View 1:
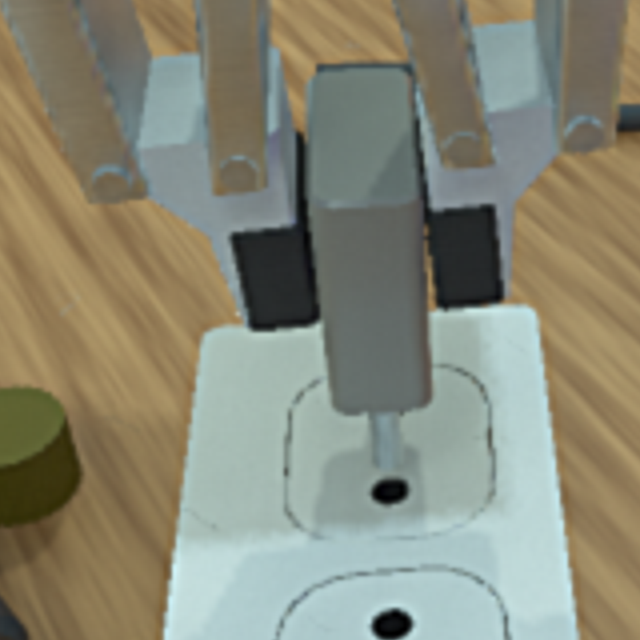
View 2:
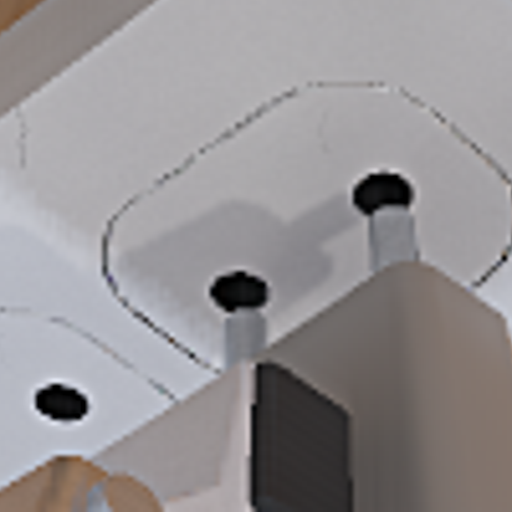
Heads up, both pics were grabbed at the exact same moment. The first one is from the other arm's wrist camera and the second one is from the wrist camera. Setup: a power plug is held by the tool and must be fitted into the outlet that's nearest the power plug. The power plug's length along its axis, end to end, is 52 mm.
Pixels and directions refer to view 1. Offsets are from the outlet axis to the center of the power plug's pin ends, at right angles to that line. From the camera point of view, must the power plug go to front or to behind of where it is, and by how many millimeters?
To front, 0.9 mm
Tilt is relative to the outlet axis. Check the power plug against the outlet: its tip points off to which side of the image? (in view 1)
Left
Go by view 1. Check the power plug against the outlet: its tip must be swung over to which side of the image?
Right
